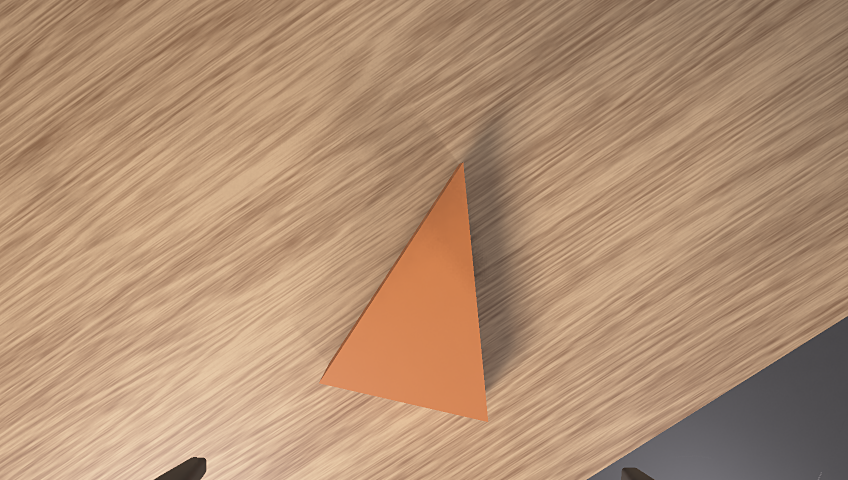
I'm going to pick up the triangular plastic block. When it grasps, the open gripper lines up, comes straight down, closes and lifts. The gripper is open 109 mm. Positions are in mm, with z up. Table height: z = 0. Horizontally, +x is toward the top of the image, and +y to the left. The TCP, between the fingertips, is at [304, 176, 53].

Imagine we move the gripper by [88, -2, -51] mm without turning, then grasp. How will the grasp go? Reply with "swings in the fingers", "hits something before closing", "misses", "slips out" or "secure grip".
misses
